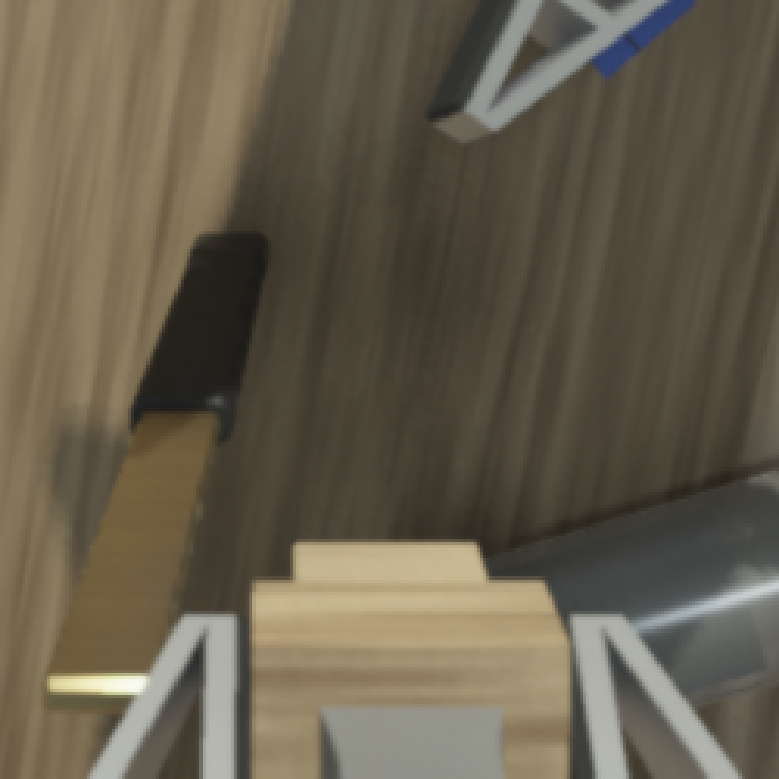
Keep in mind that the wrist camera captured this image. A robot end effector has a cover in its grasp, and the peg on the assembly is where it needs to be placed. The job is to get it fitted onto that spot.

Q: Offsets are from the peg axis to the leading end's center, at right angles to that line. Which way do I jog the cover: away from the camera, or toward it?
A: away
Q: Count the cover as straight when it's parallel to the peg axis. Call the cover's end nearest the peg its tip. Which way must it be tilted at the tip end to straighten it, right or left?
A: right
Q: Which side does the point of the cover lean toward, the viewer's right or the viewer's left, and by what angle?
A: The viewer's left, 2°
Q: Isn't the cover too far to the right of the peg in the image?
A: Yes
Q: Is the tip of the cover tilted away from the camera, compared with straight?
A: Yes
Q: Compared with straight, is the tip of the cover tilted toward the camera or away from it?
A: The tip is tilted 3° away from the camera.
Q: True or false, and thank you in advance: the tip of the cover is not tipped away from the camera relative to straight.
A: False
